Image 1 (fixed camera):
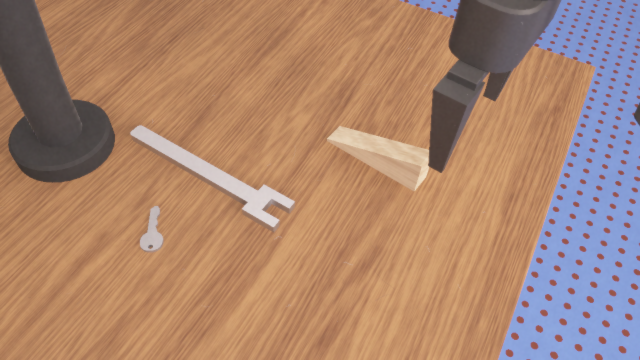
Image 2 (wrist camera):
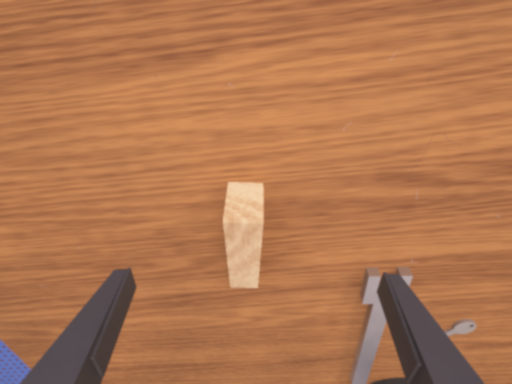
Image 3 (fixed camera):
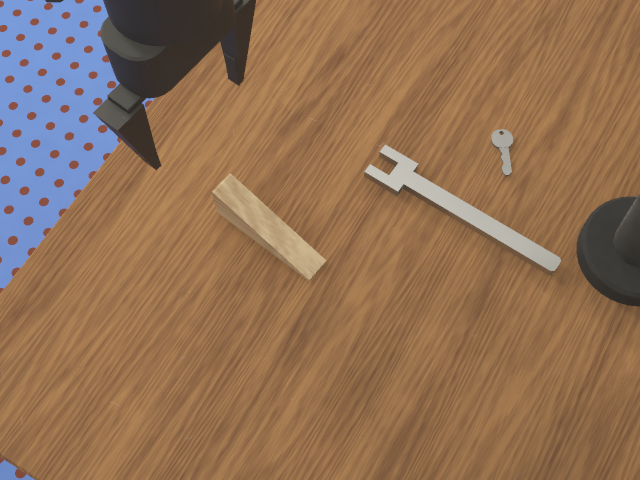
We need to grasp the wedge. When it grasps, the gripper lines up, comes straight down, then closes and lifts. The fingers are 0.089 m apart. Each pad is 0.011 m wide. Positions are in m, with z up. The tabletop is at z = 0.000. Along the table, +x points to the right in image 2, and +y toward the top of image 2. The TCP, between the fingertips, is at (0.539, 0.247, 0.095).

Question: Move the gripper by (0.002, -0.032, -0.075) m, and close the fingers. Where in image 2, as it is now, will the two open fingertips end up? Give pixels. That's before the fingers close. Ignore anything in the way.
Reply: (186, 213) and (335, 215)

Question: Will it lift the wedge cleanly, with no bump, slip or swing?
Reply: Yes.

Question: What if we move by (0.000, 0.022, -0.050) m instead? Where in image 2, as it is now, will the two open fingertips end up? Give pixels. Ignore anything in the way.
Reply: (157, 154) and (358, 157)

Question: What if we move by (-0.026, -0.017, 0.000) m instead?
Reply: (77, 304) and (304, 308)
